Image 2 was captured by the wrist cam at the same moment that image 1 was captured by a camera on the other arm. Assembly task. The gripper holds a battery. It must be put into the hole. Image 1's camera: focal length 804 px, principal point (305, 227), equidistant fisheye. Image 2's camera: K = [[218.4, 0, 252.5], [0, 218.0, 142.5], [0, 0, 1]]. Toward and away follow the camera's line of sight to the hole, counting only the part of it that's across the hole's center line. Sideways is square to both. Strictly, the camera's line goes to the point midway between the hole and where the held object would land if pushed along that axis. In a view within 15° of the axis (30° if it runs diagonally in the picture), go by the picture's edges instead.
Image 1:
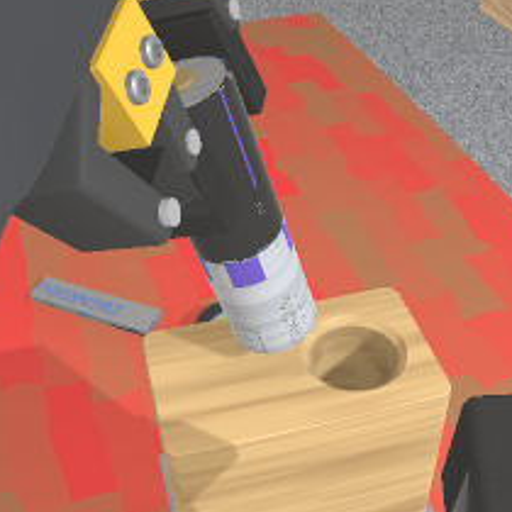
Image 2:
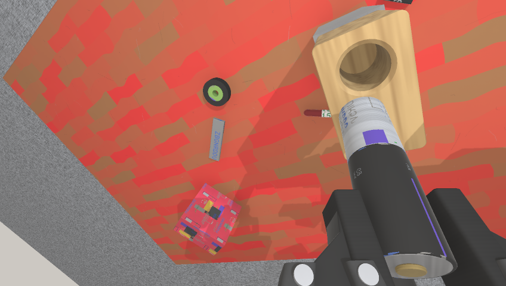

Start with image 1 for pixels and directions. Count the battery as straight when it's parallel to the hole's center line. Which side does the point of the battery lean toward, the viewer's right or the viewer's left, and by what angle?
The viewer's right, 14°
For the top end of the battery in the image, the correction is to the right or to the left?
right
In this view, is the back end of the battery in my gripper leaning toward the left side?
Yes
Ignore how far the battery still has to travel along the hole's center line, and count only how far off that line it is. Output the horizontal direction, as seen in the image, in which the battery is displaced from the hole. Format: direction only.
left
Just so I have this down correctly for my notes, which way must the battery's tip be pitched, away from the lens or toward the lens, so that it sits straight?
Toward
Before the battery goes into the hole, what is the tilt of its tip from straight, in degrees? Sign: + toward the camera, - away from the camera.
-6°
